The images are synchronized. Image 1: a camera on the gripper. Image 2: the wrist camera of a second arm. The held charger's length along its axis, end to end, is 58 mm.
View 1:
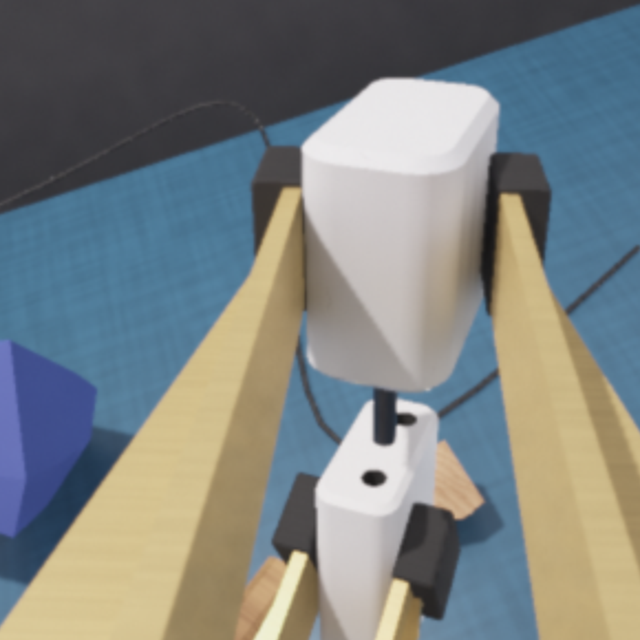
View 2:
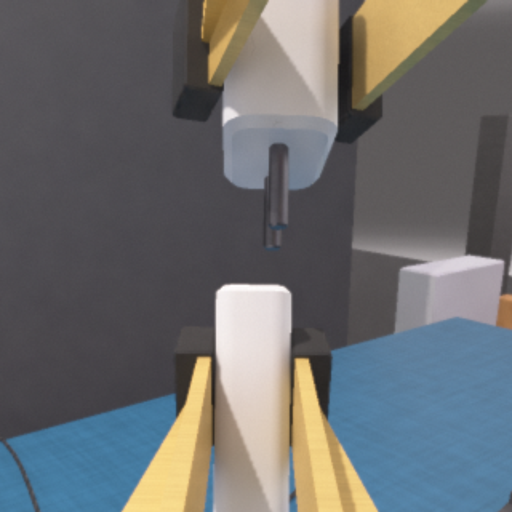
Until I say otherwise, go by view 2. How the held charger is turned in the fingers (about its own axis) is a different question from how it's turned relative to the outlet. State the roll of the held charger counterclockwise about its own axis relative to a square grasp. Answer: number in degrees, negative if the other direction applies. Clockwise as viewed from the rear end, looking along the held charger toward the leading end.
-15
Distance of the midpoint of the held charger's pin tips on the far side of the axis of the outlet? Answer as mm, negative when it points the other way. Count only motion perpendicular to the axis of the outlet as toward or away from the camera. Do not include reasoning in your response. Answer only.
-4
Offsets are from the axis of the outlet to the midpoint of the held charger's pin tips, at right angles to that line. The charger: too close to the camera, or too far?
Too close
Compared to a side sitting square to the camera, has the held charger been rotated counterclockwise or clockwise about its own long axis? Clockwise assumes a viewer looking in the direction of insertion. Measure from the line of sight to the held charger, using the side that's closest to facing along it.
counterclockwise
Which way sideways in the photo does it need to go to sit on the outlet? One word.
left
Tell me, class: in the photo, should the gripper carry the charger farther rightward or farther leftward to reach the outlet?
It should carry it farther leftward.
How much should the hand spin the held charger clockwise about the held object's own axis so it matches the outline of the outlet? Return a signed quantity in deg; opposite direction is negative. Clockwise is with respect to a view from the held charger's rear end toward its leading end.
2
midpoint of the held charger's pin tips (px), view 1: (399, 410)
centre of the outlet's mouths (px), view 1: (390, 447)
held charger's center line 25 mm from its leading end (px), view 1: (402, 293)
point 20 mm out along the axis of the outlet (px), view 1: (392, 362)
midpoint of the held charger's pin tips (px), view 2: (274, 239)
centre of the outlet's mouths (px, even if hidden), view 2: (261, 297)
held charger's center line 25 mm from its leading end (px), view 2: (276, 131)
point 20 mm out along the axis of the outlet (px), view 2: (262, 214)
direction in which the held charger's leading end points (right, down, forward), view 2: [-0.01, 1.00, -0.03]
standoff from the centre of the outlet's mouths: 13 mm
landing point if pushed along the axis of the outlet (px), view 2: (274, 294)
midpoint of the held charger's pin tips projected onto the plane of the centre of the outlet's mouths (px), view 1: (397, 464)
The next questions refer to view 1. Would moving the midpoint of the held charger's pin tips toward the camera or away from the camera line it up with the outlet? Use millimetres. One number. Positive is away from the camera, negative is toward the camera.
5
